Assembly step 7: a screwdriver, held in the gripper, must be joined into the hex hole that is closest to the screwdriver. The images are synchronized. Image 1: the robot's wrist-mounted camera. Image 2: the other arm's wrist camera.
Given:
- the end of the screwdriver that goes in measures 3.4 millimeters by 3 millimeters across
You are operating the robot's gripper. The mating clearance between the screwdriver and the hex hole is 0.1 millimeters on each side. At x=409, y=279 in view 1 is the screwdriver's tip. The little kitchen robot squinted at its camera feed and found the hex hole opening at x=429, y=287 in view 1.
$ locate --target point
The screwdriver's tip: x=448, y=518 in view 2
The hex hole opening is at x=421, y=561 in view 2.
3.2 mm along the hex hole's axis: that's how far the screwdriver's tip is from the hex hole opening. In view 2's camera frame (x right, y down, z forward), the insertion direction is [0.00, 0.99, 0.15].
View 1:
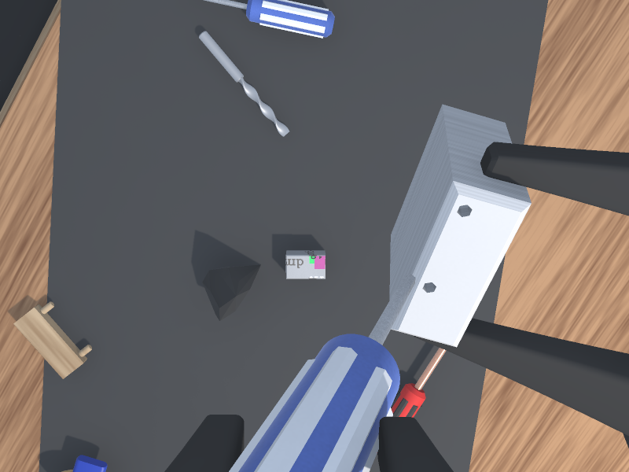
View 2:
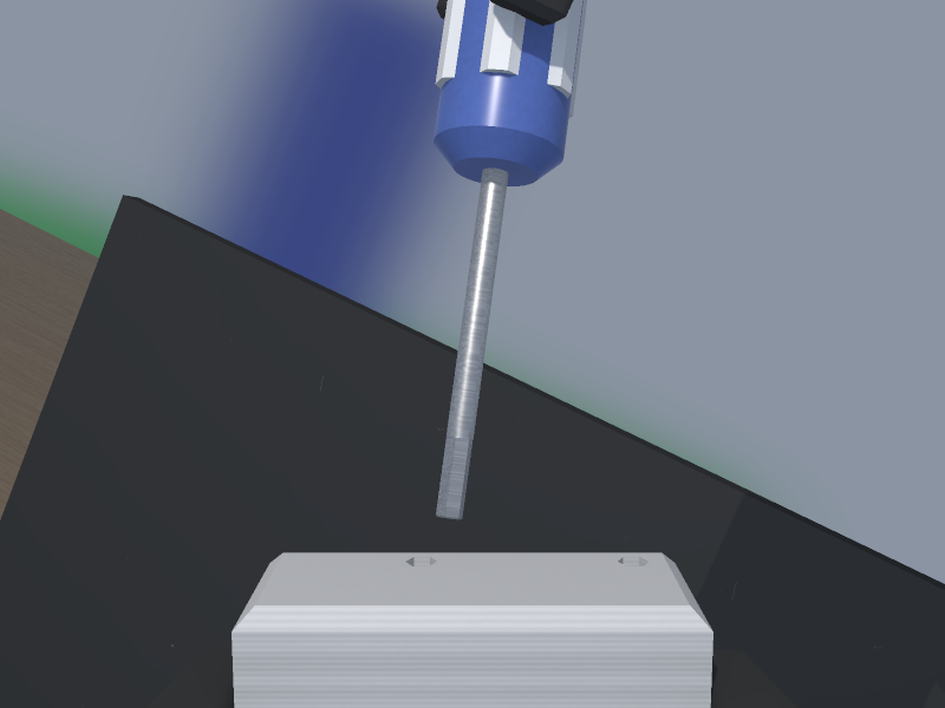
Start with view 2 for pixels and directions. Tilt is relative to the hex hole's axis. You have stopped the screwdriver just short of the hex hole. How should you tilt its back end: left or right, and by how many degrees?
Left, 8°
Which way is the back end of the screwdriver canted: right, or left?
It's canted right.
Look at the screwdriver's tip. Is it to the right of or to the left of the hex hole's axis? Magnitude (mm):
Right, 3 mm
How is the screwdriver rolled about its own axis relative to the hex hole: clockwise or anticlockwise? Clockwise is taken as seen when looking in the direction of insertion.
Anticlockwise
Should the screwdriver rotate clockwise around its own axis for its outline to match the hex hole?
Yes
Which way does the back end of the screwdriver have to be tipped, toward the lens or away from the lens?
Toward the lens
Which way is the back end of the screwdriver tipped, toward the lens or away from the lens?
Away from the lens
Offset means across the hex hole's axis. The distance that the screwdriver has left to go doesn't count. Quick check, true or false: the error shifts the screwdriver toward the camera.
False
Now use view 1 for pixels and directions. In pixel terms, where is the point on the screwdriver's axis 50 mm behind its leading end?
x=355, y=377
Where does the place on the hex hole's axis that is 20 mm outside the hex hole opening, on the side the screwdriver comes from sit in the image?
x=432, y=337
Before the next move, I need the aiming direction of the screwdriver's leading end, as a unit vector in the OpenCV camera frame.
[0.34, -0.33, 0.88]
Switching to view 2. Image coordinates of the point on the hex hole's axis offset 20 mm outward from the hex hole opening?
x=420, y=396
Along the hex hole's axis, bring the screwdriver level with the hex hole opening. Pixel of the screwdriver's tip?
x=449, y=542
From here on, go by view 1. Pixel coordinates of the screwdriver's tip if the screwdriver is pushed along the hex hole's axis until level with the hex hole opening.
x=409, y=272
